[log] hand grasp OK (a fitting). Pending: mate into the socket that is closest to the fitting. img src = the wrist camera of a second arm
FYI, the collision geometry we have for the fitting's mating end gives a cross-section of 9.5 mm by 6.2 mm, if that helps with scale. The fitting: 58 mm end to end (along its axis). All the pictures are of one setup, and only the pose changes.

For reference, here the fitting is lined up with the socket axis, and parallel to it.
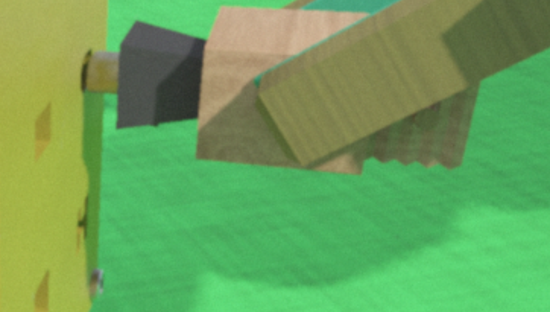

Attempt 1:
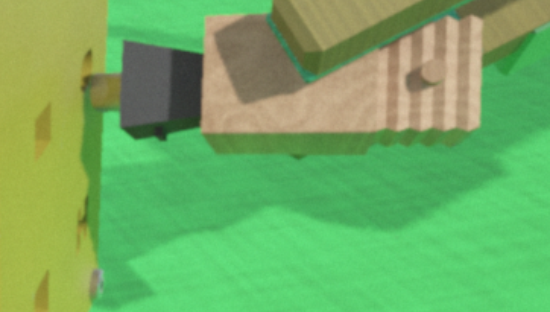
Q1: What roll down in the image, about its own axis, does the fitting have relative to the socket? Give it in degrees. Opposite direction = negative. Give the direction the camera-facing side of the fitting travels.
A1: -29.1
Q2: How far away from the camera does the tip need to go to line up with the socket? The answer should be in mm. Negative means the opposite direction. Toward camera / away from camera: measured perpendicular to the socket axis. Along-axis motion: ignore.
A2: -1.5
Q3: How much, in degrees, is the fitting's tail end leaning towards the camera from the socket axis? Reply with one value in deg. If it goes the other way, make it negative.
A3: 1.9
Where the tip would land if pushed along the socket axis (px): (86, 92)
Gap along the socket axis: 1.7 mm

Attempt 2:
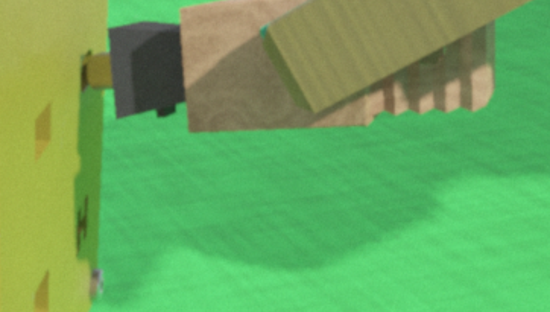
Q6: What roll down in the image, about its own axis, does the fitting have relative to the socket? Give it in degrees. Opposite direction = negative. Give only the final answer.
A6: -10.4
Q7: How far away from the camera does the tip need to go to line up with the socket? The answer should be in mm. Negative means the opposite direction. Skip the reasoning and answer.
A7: 2.4
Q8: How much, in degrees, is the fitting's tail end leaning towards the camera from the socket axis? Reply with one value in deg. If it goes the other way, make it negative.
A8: 14.4
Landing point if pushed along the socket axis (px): (84, 70)
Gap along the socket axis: 2.5 mm

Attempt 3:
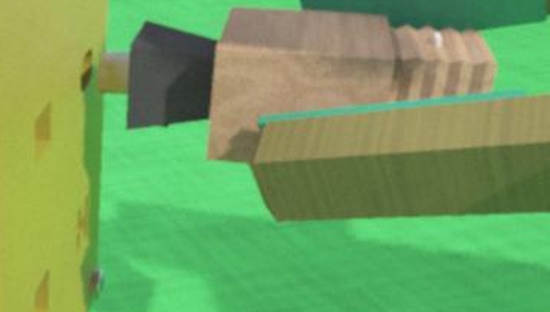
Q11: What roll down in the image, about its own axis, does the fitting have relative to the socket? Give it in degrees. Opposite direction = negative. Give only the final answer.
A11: 0.0
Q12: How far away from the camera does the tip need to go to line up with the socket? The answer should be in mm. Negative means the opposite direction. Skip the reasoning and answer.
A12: 0.0
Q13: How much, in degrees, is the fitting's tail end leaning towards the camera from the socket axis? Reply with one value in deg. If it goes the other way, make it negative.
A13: 0.1
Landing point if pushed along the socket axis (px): (86, 70)
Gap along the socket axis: 2.7 mm

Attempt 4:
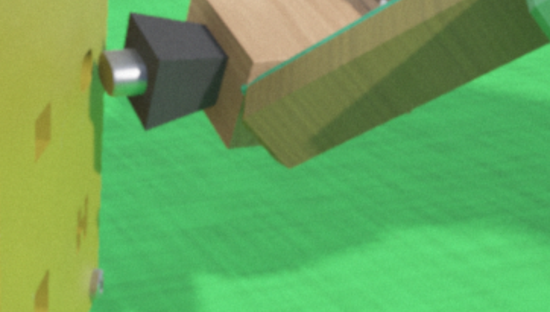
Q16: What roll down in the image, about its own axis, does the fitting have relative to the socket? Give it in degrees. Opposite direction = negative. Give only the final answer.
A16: 16.9
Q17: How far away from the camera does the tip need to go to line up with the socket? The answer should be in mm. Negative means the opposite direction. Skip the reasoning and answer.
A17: -2.2
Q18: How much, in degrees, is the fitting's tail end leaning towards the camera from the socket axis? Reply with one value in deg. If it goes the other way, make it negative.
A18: -29.3
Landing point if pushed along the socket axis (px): (89, 72)
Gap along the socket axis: 2.9 mm

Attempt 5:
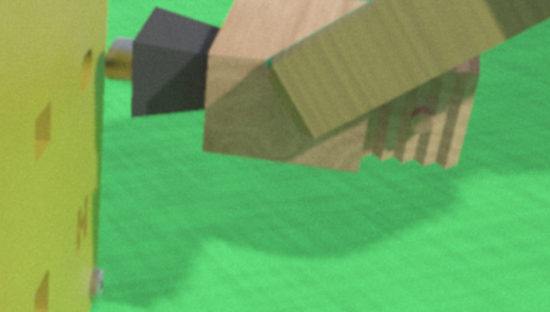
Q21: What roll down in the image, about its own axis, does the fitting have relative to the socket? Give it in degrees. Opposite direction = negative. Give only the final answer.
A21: 9.1
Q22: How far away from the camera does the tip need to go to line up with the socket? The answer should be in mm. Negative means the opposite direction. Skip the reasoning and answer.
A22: -9.7
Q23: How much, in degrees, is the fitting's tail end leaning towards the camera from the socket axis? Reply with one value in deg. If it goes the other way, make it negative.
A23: 4.8
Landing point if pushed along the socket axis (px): (98, 57)
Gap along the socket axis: 2.4 mm

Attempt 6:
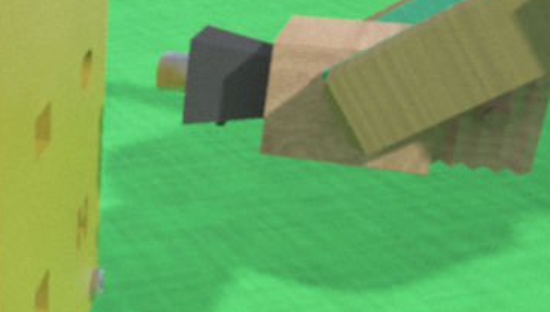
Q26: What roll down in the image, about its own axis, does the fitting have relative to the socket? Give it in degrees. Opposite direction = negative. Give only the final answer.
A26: -5.4
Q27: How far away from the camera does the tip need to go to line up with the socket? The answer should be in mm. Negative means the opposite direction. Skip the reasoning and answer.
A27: -7.9
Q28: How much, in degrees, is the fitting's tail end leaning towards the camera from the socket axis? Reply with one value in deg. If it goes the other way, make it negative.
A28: 4.7
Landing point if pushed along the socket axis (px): (95, 65)
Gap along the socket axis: 11.8 mm

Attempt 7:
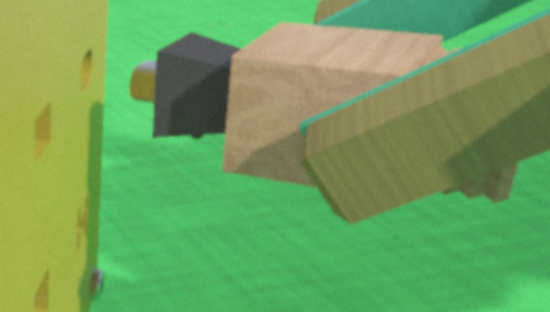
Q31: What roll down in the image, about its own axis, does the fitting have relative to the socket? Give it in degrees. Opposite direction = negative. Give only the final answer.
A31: -2.6
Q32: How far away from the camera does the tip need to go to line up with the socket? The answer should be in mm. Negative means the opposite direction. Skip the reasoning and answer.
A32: -2.1
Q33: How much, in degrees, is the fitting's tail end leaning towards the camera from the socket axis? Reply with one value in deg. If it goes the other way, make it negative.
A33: 13.4
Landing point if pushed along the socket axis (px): (88, 76)
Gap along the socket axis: 9.0 mm
